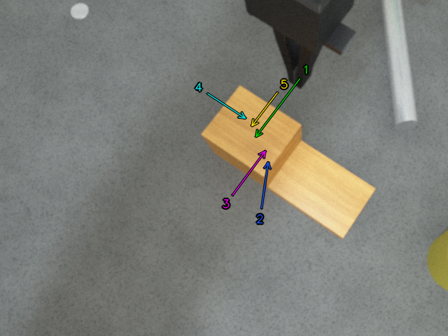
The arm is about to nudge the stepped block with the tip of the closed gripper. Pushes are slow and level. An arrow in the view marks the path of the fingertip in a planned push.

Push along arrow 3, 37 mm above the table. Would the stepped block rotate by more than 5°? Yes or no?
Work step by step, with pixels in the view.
The push goes from (232, 195) to (265, 151).
In the view, it goes mostly up.
The center of mass is at (270, 151). Projected to the push's height, it's at (268, 145).
The push's line passes through the center of mass.
Pushing up, through the center of mass, slides it with almost no turn.
Answer: No
